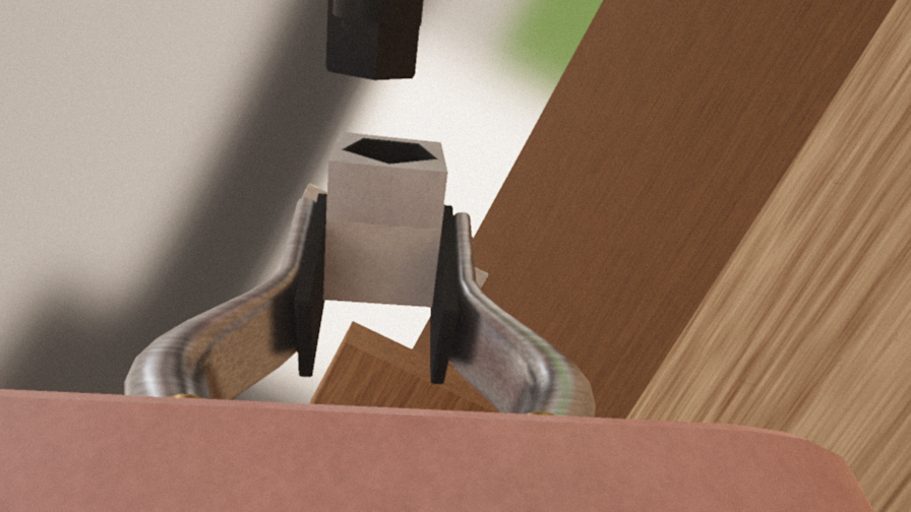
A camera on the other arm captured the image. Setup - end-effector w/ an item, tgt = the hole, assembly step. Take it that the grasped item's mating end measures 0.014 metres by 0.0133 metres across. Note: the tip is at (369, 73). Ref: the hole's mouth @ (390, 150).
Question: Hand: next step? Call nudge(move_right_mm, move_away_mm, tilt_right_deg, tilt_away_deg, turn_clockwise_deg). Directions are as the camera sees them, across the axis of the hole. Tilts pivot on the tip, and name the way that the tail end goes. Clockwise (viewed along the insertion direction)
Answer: nudge(4.2, -2.3, 0, 0, 9)

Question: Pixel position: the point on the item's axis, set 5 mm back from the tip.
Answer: (371, 40)

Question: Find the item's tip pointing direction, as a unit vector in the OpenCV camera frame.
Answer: [-0.12, 0.90, 0.41]

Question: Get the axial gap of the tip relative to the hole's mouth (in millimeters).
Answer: 12 mm

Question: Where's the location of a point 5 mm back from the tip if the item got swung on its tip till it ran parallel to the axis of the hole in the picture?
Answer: (371, 40)

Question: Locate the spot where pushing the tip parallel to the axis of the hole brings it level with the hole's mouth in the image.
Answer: (365, 144)
